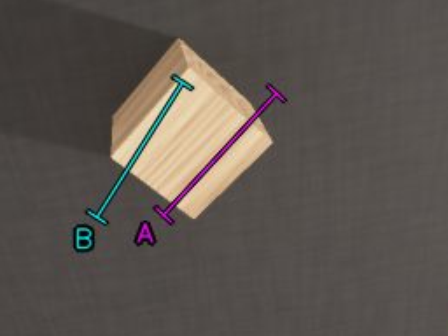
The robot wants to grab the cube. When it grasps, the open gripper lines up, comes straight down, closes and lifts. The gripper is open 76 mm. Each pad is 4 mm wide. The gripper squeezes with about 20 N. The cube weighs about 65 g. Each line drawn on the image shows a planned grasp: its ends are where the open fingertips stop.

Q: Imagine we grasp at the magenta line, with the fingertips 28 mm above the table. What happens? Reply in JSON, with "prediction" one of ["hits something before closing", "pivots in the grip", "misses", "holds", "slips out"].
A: {"prediction": "holds"}
